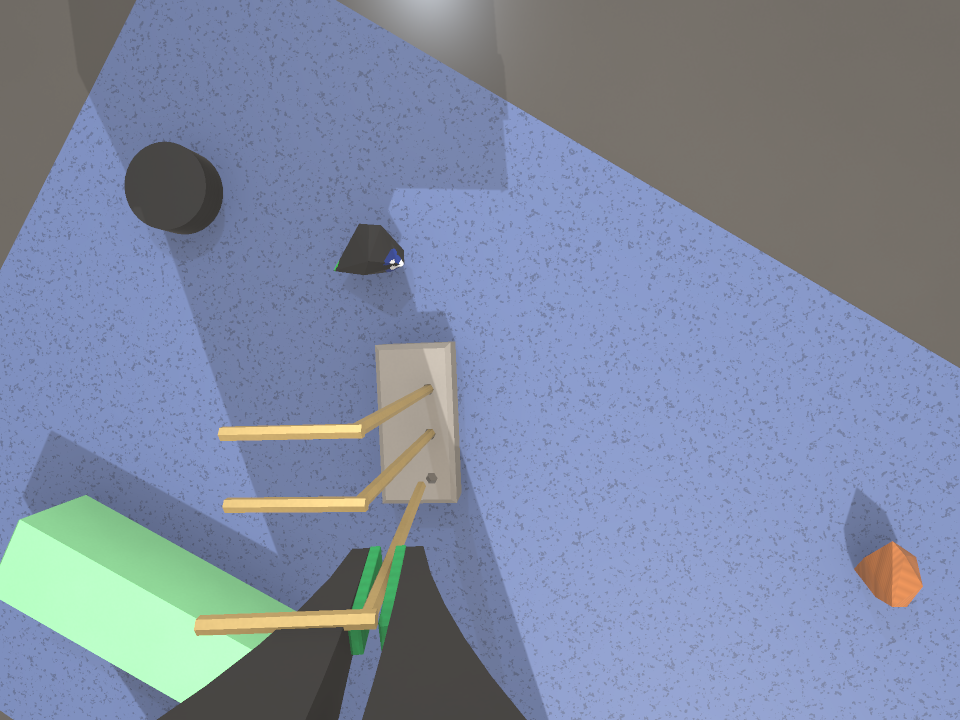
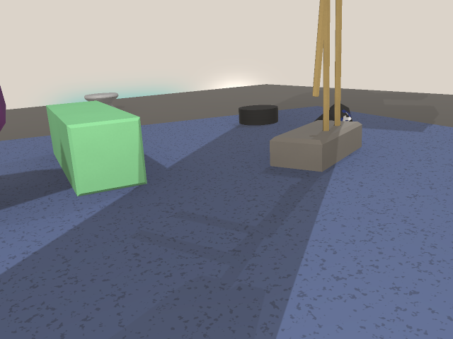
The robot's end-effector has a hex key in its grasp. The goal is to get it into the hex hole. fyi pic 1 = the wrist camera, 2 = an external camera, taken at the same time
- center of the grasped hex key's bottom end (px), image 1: (421, 485)
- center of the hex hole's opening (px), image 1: (431, 478)
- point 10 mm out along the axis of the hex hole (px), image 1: (426, 486)
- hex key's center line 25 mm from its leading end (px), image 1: (410, 511)
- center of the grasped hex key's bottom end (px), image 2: (315, 96)
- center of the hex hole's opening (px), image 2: (313, 136)
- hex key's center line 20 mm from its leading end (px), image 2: (319, 50)
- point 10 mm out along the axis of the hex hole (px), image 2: (313, 114)
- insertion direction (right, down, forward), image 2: [0.05, 0.96, 0.26]
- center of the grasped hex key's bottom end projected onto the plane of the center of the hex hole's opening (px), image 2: (315, 135)
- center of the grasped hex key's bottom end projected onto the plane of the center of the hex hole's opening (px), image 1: (431, 471)
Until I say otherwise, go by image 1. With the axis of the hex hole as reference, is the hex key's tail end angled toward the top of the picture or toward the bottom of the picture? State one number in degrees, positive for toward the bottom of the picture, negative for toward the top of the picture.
0
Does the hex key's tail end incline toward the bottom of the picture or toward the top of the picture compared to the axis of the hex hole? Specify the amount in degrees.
0 deg
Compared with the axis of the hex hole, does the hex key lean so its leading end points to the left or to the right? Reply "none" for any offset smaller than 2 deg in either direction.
left
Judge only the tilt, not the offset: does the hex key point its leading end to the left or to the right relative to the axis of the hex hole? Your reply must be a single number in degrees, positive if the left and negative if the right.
5
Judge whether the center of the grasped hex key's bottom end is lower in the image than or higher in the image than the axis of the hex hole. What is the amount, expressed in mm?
2 mm higher
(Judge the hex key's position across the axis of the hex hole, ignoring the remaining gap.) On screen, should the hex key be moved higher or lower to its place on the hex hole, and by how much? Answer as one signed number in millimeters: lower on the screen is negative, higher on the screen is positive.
-2 mm
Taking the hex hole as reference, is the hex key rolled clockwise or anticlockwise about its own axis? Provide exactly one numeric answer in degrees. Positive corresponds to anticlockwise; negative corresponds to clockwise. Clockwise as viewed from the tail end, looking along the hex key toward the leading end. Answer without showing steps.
0
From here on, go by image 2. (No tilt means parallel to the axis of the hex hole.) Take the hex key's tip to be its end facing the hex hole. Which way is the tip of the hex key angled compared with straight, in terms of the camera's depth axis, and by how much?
Away from the camera, 2°
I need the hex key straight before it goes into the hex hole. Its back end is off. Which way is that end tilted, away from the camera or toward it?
Toward the camera.
